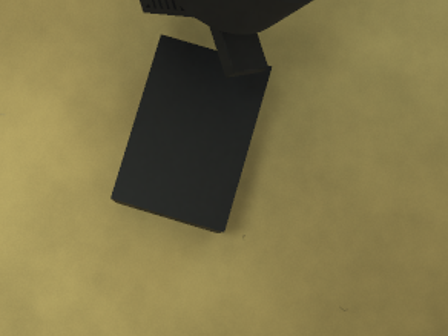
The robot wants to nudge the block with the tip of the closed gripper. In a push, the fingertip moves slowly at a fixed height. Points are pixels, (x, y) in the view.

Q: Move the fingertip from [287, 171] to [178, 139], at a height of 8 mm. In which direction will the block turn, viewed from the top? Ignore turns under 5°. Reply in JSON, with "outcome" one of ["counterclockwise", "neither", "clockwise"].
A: {"outcome": "neither"}
